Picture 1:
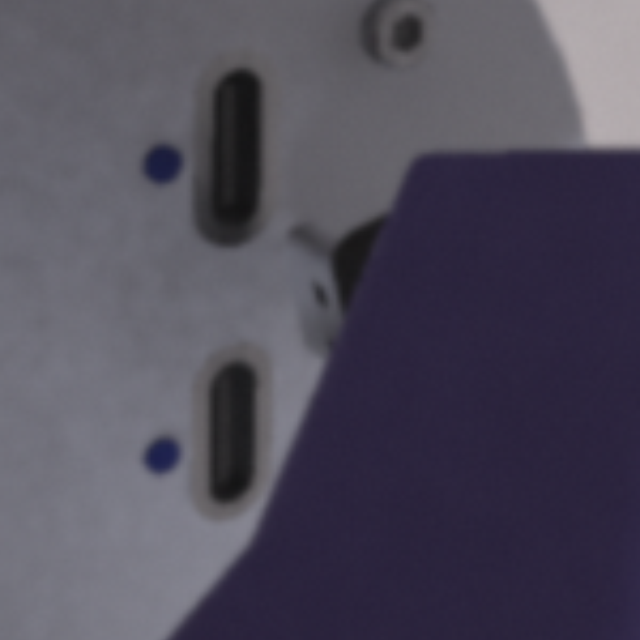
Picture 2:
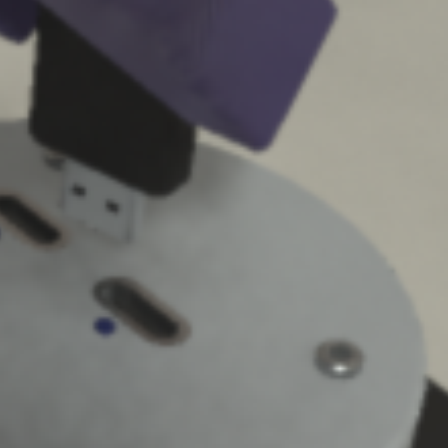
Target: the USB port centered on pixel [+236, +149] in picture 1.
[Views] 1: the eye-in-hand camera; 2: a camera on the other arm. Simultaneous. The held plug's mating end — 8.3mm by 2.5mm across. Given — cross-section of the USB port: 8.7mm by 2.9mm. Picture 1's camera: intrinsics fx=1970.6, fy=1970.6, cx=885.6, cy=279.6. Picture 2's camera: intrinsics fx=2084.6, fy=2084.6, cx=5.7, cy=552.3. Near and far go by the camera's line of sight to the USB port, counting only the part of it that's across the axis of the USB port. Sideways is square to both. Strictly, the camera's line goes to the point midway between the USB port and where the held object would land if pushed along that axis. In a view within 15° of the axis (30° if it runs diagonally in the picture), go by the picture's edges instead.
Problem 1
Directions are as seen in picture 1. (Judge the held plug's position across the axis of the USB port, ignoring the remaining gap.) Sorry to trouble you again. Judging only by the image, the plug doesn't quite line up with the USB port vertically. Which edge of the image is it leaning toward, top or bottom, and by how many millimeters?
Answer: Bottom, 4 mm

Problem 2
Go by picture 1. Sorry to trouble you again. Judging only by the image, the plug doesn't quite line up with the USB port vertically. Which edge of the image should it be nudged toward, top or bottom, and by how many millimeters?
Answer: Top, 4 mm

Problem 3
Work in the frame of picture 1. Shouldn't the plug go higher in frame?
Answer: Yes

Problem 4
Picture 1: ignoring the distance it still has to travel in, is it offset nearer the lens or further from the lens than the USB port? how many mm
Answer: further from the lens, 6 mm

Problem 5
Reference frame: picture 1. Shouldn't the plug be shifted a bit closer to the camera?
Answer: Yes

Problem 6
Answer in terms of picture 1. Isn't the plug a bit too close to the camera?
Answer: No

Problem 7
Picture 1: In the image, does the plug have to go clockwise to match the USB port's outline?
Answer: Yes.
